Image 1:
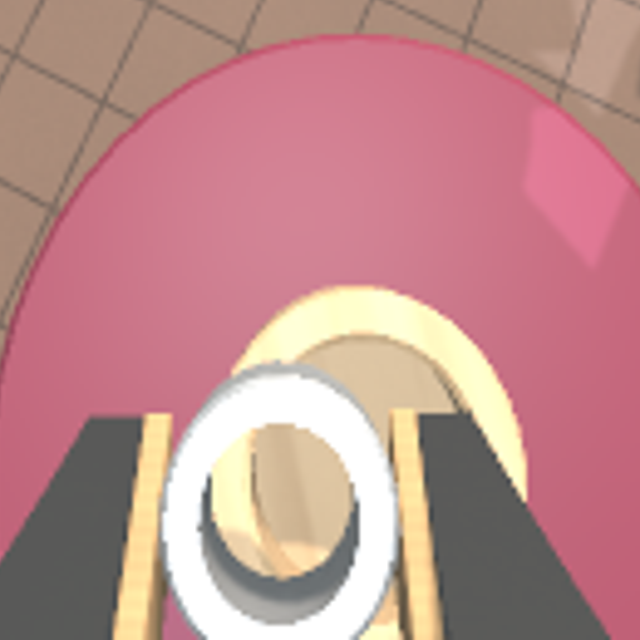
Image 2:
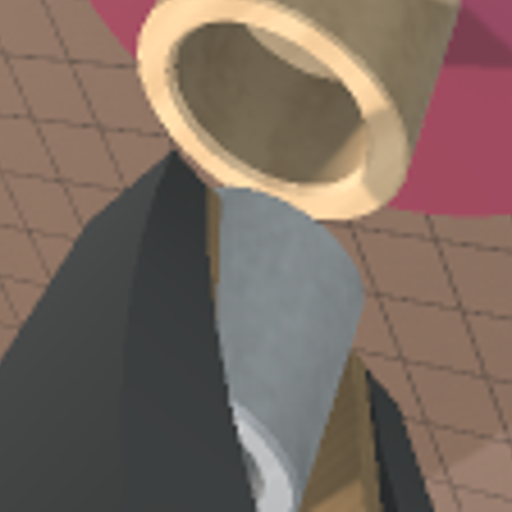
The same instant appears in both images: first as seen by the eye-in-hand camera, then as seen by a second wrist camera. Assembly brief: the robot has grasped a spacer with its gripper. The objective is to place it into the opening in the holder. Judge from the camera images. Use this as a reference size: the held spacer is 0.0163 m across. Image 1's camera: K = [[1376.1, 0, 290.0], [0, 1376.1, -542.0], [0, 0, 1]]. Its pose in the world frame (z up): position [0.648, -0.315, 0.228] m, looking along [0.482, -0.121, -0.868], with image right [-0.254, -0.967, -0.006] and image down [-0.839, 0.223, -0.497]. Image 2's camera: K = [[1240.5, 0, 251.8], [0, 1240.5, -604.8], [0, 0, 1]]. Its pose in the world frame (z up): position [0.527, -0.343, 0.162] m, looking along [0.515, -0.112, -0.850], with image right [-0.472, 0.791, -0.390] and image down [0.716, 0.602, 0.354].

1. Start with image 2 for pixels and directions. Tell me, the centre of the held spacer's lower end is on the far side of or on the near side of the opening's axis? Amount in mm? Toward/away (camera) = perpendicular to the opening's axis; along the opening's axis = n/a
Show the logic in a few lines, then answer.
Leading end at (273, 260), opening at (265, 110)
Gap along the axis ≈ 8.9 mm
Pushed straight in, it lands at (309, 167)
Its miss has a component of 27.3 px to the far side
Scale that way ≈ 6.92 px/mm
Offset = 27.3 / 6.92 = 3.9 mm
Answer: far side, 3.9 mm

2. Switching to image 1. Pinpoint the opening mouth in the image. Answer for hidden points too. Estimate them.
(365, 478)

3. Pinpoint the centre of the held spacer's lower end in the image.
(281, 487)

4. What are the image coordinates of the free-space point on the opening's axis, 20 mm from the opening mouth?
(377, 521)

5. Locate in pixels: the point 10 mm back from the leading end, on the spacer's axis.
(280, 508)

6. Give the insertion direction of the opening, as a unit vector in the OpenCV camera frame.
[0.01, 0.50, 0.87]

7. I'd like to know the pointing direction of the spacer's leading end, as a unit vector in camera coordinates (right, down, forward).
[0.01, 0.50, 0.87]

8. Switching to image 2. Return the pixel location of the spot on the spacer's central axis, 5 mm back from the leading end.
(250, 318)

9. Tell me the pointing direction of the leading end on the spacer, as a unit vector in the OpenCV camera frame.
[0.39, -0.35, 0.85]

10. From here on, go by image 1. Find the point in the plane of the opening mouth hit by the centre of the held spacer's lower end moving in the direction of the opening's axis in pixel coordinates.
(283, 470)
